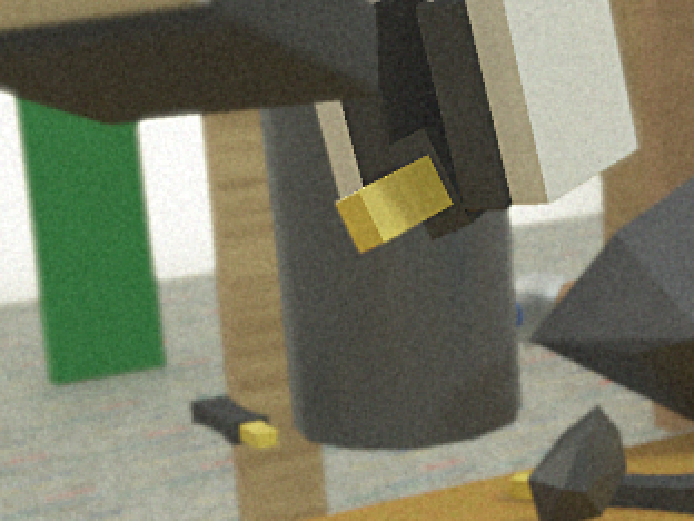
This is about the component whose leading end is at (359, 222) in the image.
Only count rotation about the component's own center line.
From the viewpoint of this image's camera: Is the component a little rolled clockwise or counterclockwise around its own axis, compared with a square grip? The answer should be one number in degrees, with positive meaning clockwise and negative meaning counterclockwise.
-18
